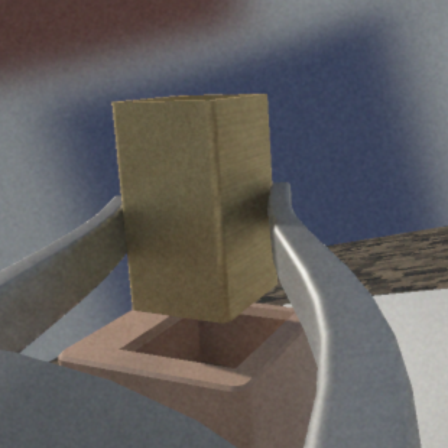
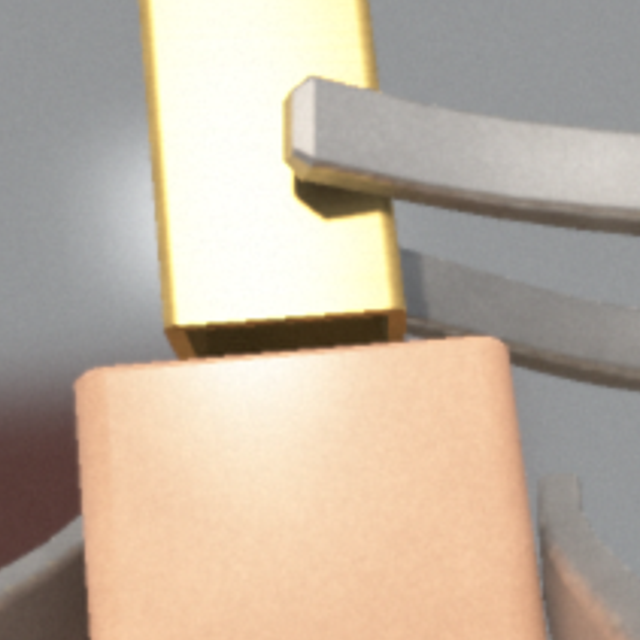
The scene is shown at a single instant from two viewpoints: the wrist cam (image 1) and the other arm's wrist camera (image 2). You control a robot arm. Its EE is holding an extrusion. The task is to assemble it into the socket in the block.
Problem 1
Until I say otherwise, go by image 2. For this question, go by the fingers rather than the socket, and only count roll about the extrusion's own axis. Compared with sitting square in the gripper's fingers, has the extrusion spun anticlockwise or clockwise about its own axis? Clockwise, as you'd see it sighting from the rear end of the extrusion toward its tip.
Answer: Clockwise
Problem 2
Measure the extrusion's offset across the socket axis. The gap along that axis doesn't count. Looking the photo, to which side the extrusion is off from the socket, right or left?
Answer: Right
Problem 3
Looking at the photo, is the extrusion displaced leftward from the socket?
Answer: No
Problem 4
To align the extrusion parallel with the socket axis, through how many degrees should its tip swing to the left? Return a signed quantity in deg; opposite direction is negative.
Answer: 0.0
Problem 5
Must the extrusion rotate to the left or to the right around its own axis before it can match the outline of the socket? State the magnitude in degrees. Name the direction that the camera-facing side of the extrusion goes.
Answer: 0.0°
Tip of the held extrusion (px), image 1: (208, 295)
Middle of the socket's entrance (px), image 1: (212, 329)
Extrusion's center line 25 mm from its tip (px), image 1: (201, 208)
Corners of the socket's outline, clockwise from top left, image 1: (129, 347), (196, 302), (286, 313), (232, 363)
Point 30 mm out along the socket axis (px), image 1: (204, 226)
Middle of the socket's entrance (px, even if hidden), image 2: (296, 428)
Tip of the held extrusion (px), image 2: (294, 354)
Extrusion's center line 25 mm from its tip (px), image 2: (278, 186)
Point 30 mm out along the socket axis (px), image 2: (275, 222)
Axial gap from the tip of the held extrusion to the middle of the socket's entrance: 10.5 mm
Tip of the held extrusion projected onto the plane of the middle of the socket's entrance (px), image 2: (302, 428)
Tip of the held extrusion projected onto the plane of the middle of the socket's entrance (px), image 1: (211, 330)
